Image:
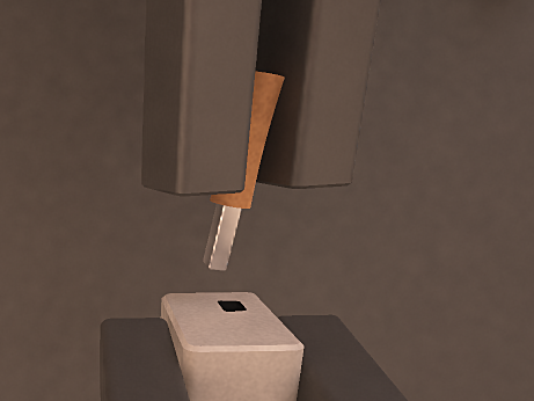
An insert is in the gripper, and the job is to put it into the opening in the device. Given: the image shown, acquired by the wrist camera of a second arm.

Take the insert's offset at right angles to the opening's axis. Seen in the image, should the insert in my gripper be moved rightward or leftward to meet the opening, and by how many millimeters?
Rightward, 3.9 mm
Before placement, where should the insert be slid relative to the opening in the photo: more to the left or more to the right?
It should be slid more to the right.
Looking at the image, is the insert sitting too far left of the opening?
Yes
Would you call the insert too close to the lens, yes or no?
No
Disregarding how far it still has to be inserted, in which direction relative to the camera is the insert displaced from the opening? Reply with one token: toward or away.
away
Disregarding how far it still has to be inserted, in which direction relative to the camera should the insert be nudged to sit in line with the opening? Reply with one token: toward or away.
toward
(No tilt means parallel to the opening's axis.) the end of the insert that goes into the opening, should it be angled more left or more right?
right
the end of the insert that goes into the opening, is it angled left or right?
left
